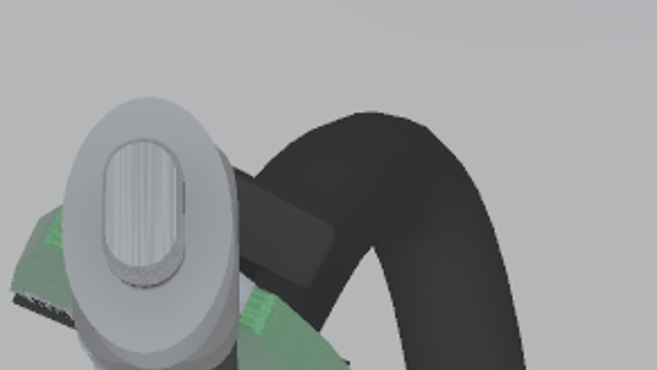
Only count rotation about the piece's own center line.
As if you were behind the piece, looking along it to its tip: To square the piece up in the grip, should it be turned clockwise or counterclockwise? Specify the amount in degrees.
25 degrees counterclockwise
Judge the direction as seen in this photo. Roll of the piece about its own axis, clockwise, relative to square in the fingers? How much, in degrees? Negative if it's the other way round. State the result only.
-25
